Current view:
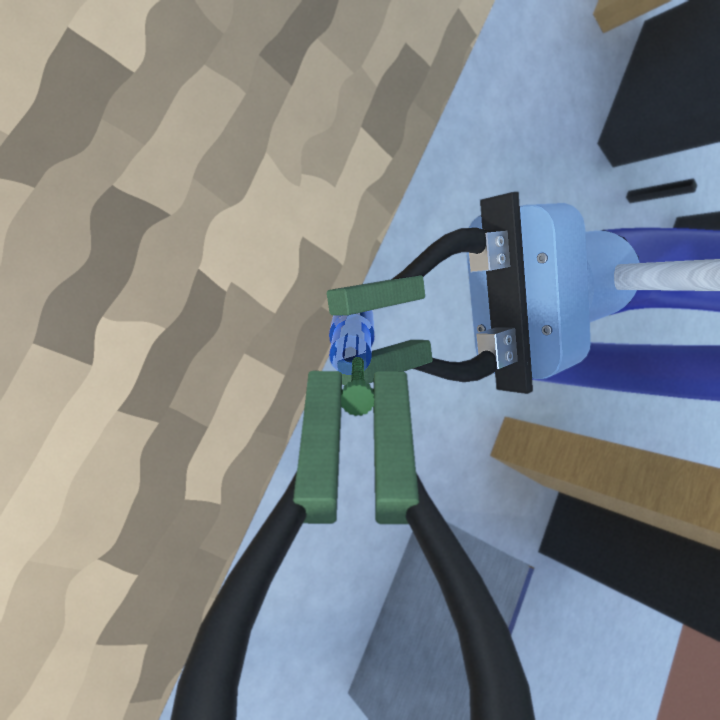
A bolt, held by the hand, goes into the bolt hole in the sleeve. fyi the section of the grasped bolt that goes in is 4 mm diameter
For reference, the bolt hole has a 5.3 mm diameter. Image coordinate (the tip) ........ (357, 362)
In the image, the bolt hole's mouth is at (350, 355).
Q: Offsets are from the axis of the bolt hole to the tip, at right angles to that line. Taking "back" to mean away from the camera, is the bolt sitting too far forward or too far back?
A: too far back

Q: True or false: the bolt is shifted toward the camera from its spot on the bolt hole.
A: False

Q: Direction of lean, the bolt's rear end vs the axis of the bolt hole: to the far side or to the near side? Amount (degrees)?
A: 1° to the near side

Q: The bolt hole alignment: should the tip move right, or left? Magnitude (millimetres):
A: 2.7 mm left

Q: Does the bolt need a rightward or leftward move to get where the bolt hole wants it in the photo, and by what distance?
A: Leftward, 2.7 mm

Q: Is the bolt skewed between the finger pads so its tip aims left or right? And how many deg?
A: 0°

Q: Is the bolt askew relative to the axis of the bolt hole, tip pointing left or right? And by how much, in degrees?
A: 0°

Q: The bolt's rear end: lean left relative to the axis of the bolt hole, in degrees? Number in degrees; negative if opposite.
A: 0
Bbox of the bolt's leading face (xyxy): [352, 356, 363, 367]
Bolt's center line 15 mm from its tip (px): (357, 379)
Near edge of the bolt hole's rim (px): (350, 348)
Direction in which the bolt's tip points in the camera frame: [0.00, -0.34, 0.94]
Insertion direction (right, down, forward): [0.01, -0.35, 0.94]
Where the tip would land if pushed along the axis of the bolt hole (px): (358, 360)
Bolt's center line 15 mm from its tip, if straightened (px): (357, 380)
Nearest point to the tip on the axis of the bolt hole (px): (350, 356)
